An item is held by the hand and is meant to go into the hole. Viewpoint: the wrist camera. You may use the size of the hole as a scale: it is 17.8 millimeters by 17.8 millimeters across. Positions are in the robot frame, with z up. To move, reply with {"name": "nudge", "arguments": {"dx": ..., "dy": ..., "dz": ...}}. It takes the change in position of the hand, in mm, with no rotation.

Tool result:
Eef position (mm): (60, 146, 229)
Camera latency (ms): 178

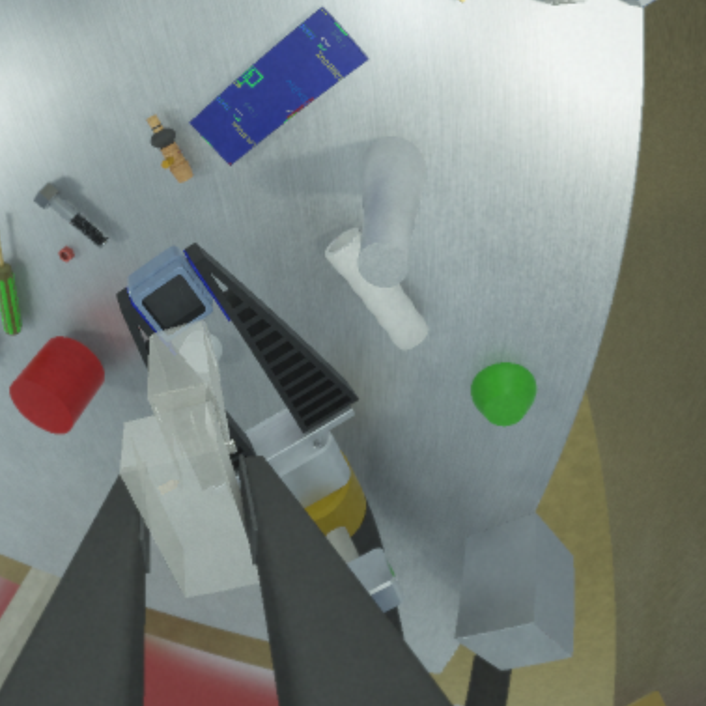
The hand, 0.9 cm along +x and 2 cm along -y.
{"name": "nudge", "arguments": {"dx": 9, "dy": -20, "dz": 0}}
